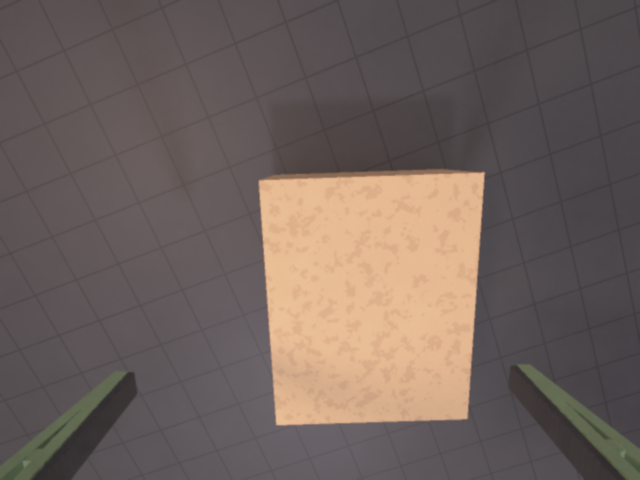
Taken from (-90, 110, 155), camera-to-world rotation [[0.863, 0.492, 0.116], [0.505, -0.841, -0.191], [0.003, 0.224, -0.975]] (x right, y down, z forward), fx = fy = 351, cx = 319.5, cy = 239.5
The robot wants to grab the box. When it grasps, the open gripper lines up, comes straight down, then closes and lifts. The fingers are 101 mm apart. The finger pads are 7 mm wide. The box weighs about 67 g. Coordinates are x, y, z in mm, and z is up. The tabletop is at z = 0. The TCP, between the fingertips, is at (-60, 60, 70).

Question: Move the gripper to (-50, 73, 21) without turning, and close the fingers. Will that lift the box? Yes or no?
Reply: Yes
